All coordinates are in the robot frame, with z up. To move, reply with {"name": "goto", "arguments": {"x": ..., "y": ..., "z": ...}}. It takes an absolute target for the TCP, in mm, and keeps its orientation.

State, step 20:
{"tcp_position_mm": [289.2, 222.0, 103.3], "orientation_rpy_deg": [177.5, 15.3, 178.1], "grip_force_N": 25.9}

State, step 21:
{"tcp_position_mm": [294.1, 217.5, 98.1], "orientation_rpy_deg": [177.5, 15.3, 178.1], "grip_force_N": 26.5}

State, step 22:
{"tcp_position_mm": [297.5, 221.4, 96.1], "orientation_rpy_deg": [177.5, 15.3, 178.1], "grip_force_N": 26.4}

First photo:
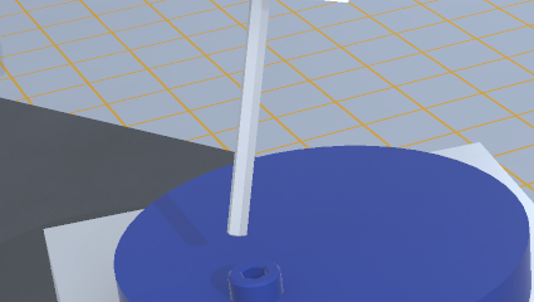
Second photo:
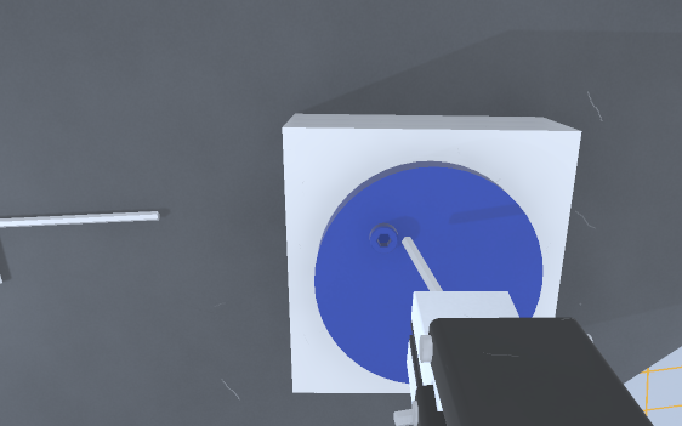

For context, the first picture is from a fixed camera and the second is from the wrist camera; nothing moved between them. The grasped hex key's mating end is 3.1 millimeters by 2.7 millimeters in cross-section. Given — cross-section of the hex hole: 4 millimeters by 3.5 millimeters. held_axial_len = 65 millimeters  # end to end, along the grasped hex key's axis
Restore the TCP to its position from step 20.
{"name": "goto", "arguments": {"x": 289.2, "y": 222.0, "z": 103.3}}

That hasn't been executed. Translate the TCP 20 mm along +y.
{"name": "goto", "arguments": {"x": 297.5, "y": 241.4, "z": 96.1}}
